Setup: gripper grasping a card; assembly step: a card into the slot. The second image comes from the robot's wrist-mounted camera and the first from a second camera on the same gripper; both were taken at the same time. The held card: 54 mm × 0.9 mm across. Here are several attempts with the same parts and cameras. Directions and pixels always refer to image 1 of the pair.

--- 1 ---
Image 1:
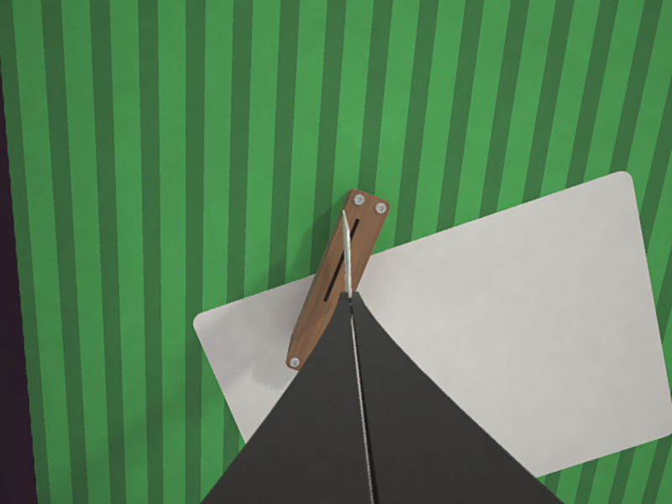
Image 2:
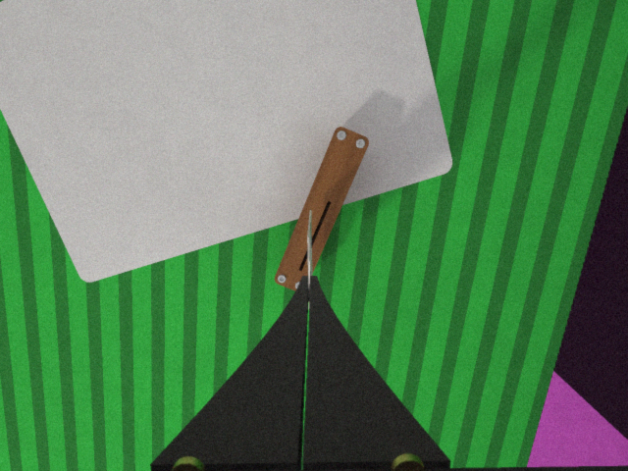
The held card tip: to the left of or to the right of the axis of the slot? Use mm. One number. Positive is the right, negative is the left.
+2
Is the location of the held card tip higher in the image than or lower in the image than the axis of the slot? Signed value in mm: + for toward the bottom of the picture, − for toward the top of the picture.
-5
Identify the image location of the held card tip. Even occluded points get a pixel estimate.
(344, 256)
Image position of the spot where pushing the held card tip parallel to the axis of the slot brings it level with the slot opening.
(343, 252)
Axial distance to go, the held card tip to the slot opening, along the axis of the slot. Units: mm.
Unclear at this size: about 5 to 29 mm. A closer look would help.

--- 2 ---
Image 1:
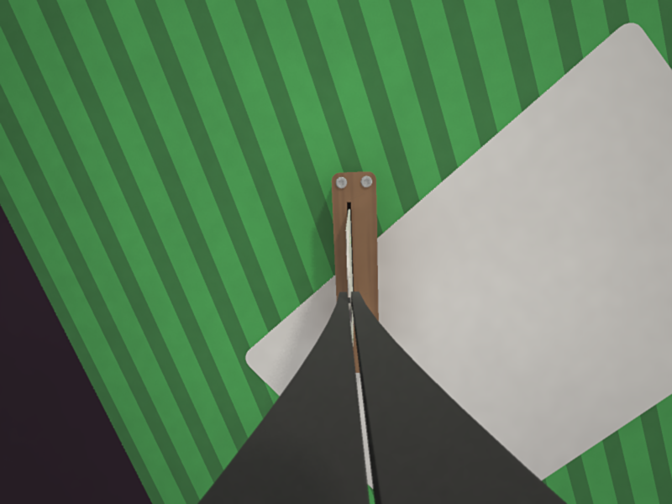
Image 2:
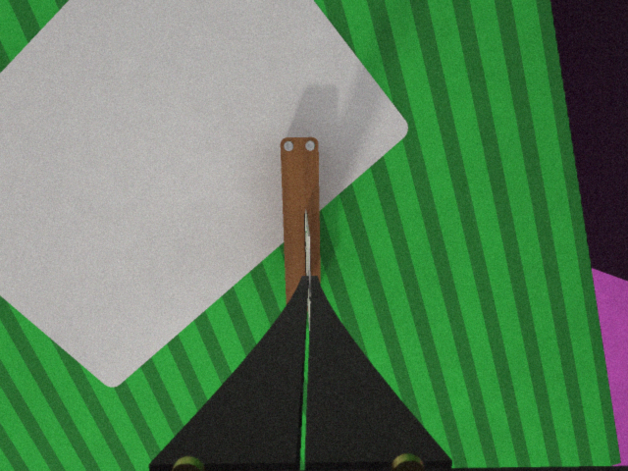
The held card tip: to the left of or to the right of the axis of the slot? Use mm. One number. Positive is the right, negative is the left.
0
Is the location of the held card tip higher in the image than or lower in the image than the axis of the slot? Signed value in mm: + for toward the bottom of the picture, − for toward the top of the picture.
+3
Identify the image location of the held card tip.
(350, 255)
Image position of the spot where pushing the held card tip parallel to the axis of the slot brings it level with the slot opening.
(350, 255)
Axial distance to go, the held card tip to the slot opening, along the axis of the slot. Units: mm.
Unclear at this size: about 0 to 17 mm. A closer look would help.
